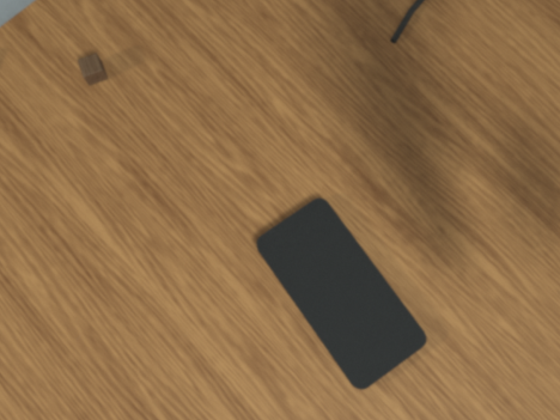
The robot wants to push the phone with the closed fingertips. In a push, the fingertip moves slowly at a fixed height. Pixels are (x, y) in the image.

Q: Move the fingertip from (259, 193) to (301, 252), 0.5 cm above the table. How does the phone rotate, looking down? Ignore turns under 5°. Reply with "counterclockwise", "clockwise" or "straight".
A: straight
